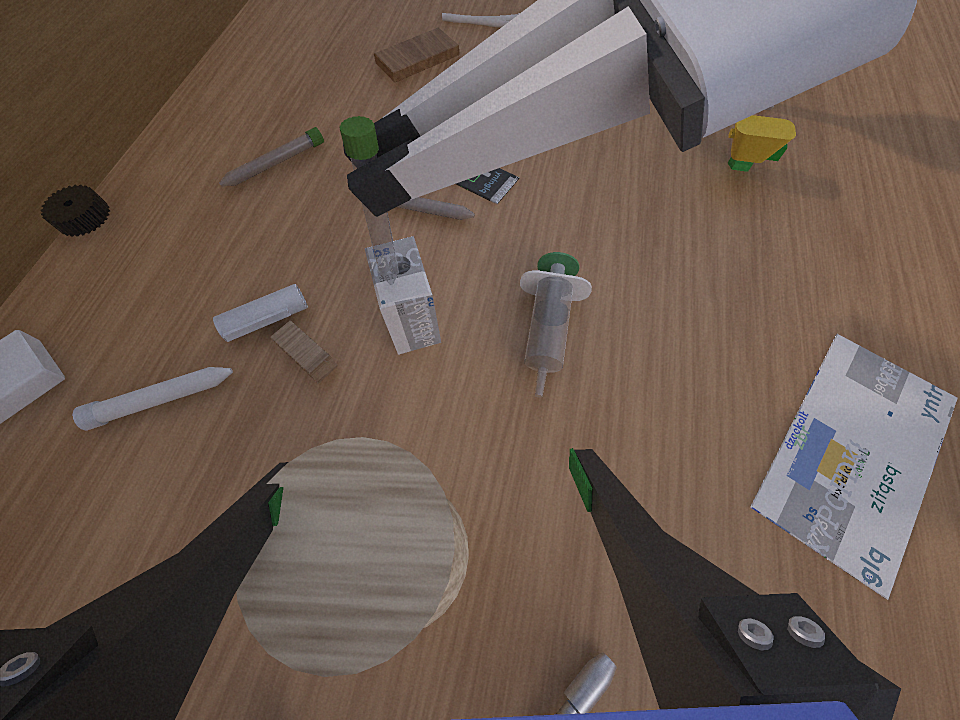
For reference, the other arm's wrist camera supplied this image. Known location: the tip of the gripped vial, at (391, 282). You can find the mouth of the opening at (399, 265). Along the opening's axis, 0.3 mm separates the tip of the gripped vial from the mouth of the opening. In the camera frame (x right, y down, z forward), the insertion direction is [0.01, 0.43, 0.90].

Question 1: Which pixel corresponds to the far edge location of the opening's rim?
(396, 256)
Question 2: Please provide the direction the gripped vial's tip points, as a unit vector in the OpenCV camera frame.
[-0.03, 0.50, 0.86]
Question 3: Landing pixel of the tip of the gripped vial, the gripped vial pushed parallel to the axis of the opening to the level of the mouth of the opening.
(391, 283)
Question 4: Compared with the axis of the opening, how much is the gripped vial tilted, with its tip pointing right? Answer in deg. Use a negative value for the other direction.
-4
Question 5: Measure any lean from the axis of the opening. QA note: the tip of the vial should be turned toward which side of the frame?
Right
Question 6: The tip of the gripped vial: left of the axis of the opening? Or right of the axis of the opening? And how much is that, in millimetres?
6.4 mm left
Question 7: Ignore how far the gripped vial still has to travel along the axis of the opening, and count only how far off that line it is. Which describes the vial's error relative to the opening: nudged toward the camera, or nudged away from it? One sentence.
It's nudged toward the camera.
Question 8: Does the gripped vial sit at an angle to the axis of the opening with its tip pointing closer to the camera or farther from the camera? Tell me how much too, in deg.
4° closer
